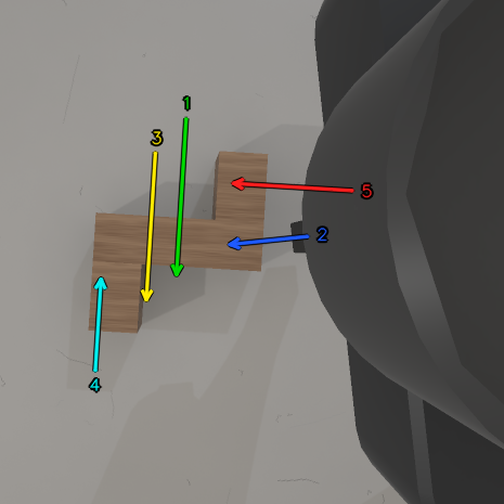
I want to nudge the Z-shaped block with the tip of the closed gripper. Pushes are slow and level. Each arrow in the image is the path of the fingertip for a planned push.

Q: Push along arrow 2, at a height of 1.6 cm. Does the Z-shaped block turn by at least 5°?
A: No.
